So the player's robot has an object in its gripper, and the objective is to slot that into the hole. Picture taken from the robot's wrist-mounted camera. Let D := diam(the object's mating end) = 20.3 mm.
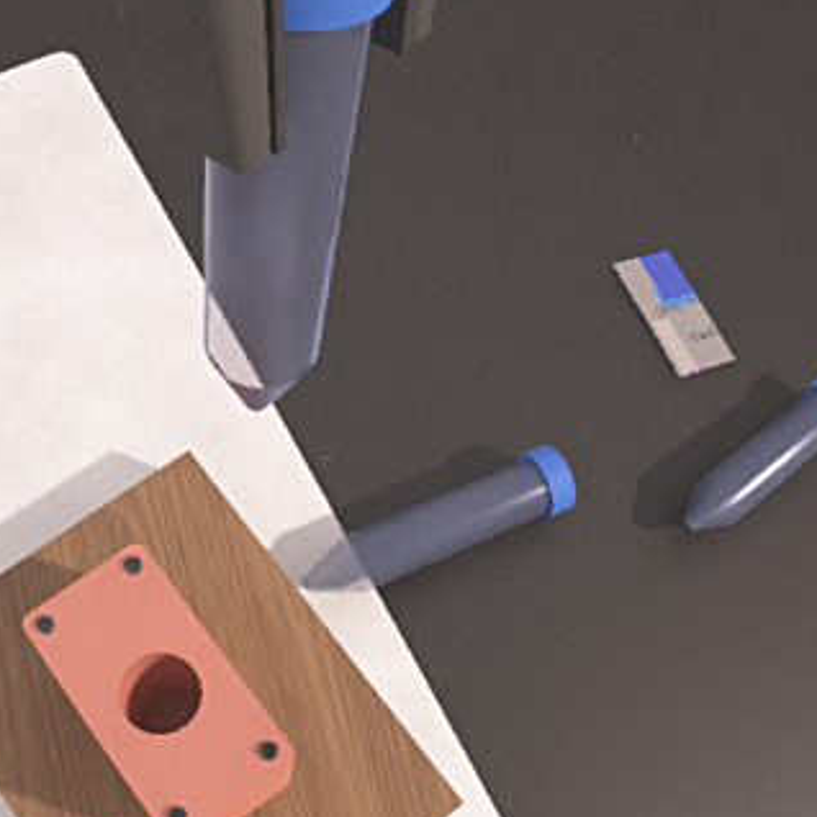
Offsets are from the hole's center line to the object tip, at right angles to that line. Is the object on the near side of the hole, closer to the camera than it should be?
No

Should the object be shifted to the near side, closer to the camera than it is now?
Yes

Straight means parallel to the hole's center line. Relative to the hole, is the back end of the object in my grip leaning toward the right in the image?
Yes

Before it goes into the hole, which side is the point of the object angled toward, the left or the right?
It's angled toward the left.

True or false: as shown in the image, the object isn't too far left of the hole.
True

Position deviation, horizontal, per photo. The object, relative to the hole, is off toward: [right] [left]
Right

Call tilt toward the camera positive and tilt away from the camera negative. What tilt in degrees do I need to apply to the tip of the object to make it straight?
-5.7°

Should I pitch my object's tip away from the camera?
Yes.
